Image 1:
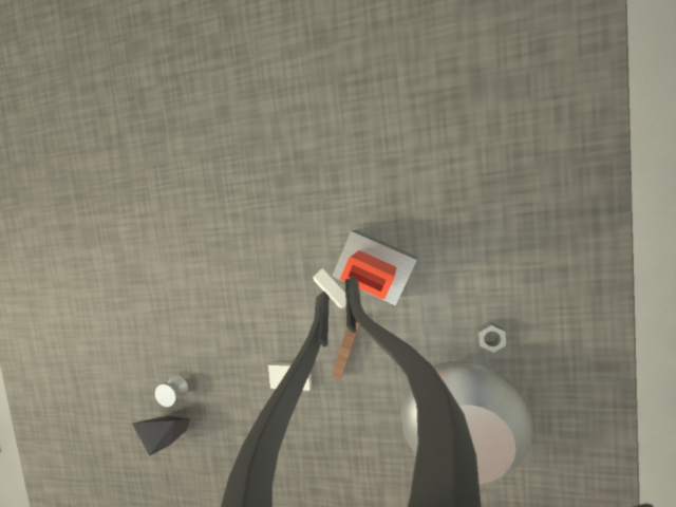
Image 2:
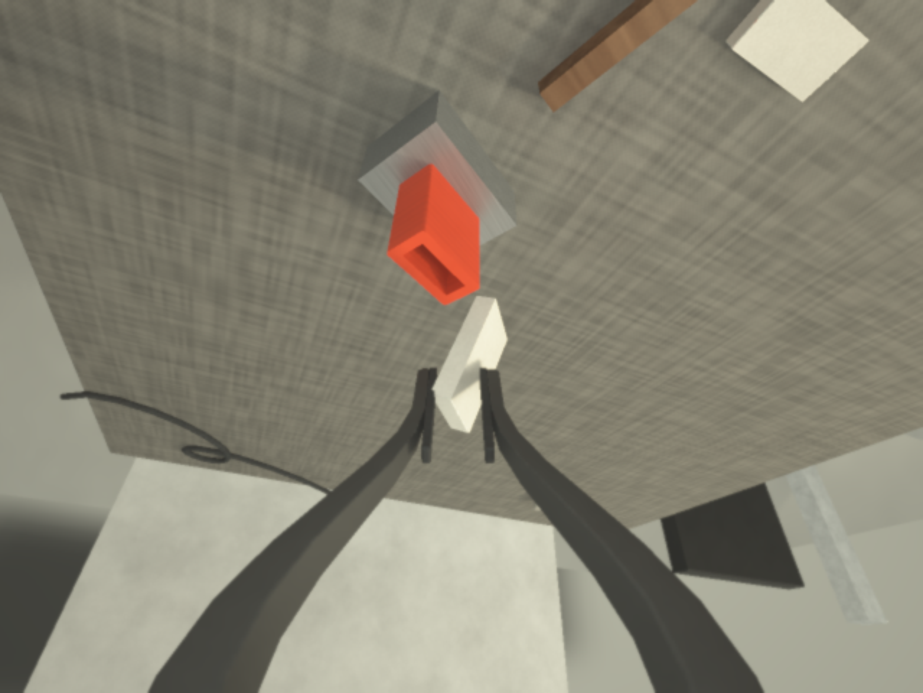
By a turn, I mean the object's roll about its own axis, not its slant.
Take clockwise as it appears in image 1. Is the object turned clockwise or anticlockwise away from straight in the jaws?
Anticlockwise

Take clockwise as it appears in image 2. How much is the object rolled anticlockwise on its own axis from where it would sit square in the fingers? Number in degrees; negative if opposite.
16

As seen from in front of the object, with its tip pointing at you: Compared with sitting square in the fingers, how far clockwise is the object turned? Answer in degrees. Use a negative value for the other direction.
16
